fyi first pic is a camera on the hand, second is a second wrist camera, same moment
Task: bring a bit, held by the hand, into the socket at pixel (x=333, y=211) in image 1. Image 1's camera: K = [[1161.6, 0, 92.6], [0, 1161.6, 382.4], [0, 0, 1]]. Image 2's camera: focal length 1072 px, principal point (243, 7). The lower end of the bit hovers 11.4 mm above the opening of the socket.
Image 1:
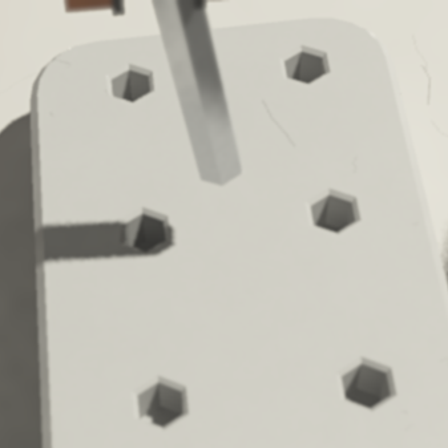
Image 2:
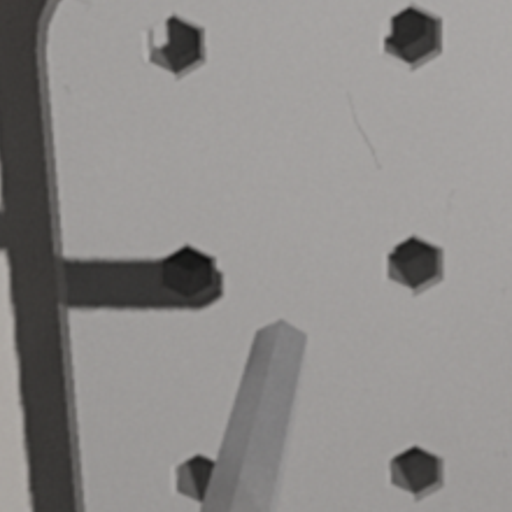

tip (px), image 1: (221, 169)
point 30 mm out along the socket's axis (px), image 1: (361, 16)
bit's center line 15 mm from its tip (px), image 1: (196, 70)
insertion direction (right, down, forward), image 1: [0.09, 0.48, 0.87]
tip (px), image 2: (282, 344)
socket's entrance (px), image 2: (413, 265)
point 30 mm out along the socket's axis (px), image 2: (479, 458)
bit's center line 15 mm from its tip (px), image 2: (256, 445)
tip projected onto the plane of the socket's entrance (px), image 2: (277, 283)
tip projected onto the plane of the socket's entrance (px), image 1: (220, 231)
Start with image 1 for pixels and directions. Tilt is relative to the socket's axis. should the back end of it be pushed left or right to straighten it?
right
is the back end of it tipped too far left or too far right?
left
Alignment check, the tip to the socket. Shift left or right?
right
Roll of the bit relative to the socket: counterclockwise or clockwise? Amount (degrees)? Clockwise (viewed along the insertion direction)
2.4° clockwise
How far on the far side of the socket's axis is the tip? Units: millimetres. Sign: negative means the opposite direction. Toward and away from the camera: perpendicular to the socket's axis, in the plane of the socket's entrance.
-4
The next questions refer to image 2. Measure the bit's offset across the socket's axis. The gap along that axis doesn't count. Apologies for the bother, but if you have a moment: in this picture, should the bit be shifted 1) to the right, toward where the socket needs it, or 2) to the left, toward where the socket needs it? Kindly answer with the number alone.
1
